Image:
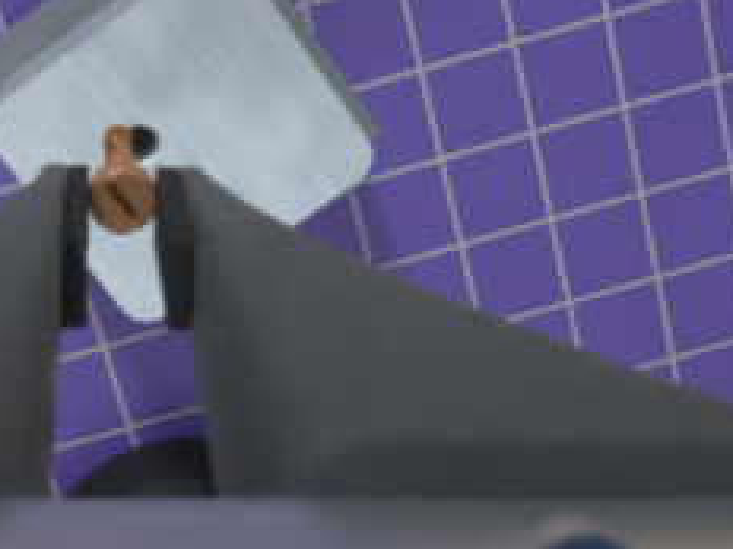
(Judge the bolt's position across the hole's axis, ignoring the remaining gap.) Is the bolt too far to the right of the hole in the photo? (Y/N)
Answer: N
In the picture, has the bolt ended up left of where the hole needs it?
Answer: Yes
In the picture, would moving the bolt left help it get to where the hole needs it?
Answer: No
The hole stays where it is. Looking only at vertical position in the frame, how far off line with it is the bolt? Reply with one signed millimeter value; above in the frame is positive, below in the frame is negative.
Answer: +3.7 mm
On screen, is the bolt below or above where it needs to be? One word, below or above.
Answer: above
